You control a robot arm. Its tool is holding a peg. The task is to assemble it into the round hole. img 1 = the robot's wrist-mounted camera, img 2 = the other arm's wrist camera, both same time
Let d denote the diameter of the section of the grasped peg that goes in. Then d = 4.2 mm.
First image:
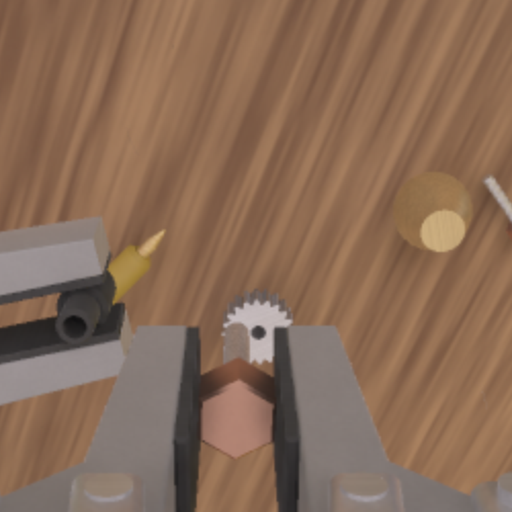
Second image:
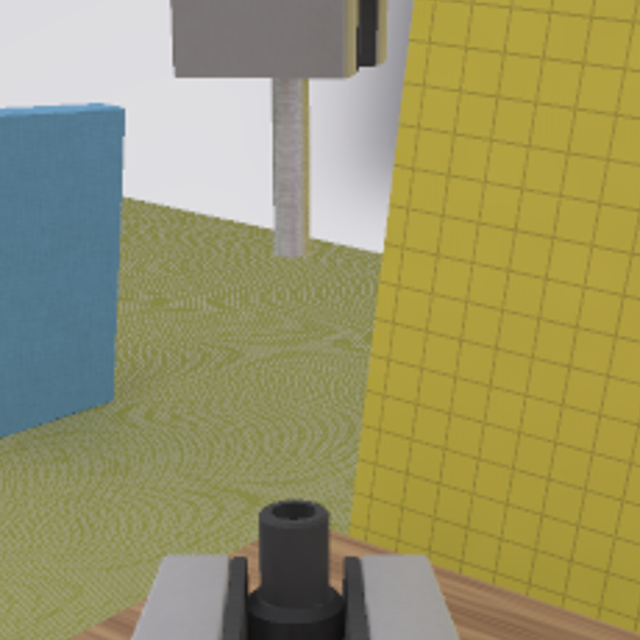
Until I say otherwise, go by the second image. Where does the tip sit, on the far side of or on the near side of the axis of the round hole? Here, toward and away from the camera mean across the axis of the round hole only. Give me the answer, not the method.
far side
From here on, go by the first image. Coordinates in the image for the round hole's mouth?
(74, 327)
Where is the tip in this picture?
(236, 333)
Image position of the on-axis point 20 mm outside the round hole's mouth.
(55, 370)
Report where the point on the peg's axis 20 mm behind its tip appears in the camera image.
(236, 383)
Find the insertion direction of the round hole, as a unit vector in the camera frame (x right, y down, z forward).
[-0.02, -0.35, 0.94]
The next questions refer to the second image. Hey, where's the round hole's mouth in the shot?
(294, 511)
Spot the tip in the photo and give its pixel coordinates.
(292, 253)
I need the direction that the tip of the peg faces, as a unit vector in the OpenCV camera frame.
[0.01, 0.92, 0.39]
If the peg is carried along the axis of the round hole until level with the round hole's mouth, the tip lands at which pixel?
(294, 417)
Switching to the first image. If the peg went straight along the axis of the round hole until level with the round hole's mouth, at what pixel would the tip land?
(236, 295)
